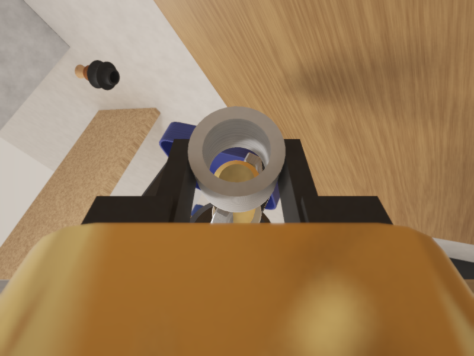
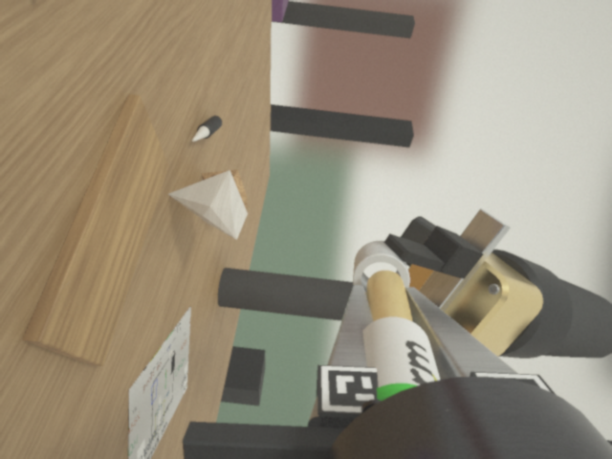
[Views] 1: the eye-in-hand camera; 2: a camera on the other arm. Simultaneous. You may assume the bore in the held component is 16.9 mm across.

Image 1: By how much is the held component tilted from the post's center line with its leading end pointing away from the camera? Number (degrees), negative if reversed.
0
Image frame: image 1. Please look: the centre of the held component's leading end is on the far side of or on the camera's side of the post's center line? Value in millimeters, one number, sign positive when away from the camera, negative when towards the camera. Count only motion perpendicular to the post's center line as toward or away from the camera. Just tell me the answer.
2
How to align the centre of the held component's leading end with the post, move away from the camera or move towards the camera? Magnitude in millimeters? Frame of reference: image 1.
towards, 2 mm
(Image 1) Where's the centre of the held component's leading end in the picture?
(237, 173)
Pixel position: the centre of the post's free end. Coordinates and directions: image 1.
(236, 181)
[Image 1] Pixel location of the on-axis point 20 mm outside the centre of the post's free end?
(236, 157)
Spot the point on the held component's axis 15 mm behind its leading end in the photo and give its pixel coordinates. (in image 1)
(236, 154)
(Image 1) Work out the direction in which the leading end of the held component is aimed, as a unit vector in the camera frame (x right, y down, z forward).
[0.01, 0.31, 0.95]
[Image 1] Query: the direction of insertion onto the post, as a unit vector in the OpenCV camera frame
[0.00, 0.31, 0.95]
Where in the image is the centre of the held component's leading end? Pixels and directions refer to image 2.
(380, 280)
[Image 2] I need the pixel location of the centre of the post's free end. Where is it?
(384, 284)
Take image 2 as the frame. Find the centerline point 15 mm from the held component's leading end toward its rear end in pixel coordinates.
(379, 267)
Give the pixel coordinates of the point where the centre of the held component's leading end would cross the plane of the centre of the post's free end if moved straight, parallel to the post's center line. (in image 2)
(381, 283)
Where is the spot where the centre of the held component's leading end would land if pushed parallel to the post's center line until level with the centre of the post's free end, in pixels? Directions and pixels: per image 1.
(237, 176)
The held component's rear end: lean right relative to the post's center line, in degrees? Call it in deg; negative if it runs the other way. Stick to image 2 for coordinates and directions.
0
